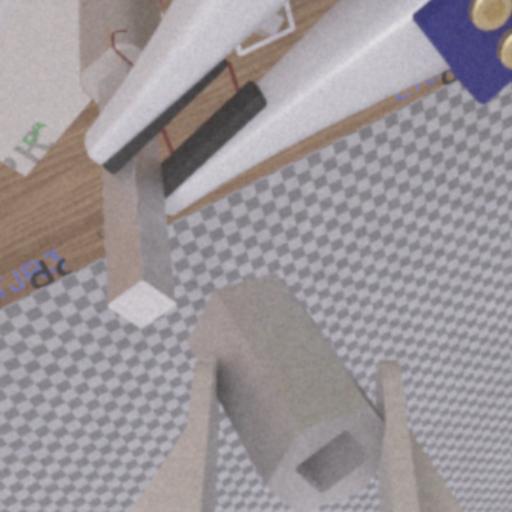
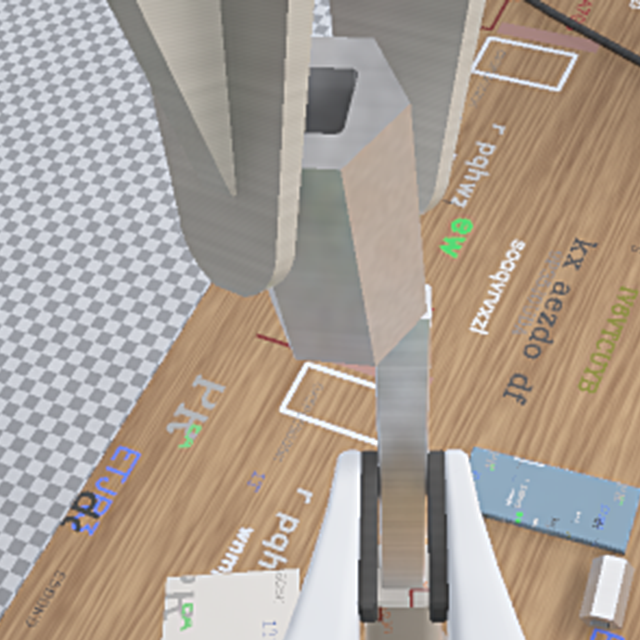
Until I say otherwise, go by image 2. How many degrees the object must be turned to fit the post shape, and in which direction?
10° counterclockwise
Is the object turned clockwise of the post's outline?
Yes.
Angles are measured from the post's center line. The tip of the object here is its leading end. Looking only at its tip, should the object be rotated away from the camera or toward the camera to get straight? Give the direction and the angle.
Toward the camera, 16°
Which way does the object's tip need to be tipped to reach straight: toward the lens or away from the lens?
Toward the lens, by 16°.
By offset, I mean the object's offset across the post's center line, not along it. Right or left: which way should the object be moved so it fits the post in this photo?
right
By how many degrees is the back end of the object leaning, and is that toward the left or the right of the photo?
5°, toward the left.
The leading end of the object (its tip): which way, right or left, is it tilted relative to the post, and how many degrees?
Right, 5°
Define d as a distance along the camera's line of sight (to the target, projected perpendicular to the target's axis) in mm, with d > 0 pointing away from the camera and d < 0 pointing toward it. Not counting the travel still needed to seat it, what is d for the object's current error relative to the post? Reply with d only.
-12
